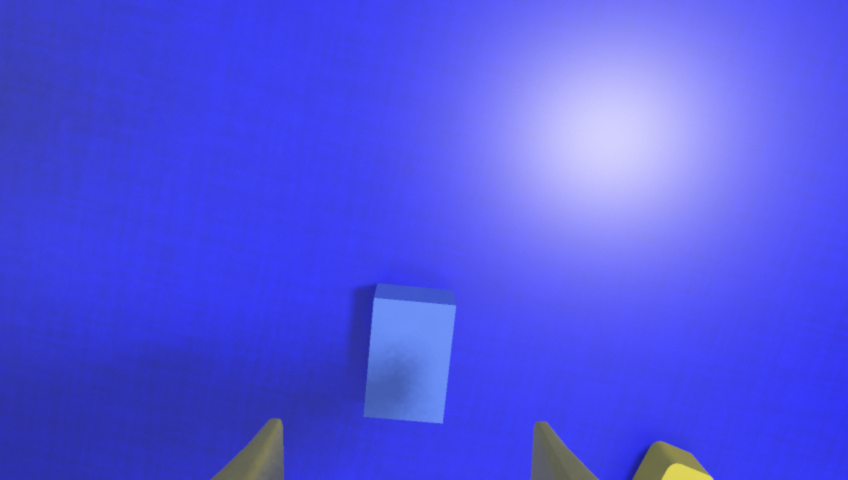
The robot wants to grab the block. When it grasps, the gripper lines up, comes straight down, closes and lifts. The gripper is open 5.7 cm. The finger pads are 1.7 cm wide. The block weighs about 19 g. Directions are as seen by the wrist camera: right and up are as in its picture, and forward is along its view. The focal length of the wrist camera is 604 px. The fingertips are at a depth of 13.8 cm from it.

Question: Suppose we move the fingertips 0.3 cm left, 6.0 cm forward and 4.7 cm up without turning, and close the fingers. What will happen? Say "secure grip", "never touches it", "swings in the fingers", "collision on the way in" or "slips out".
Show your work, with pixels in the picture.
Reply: Open fingertips: [316, 243] and [489, 246]
Their height above the table: 1.3 cm
Way in: clear.
Between the pads: nothing. They close 0.8 cm to the side of it.
Answer: never touches it

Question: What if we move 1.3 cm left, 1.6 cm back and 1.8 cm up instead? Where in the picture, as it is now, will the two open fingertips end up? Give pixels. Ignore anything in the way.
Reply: [201, 391] and [483, 394]

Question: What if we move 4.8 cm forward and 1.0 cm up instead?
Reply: [319, 365] and [504, 367]

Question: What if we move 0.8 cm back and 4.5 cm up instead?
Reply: [272, 256] and [536, 261]

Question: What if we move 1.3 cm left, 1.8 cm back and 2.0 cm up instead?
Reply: [198, 383] and [483, 386]
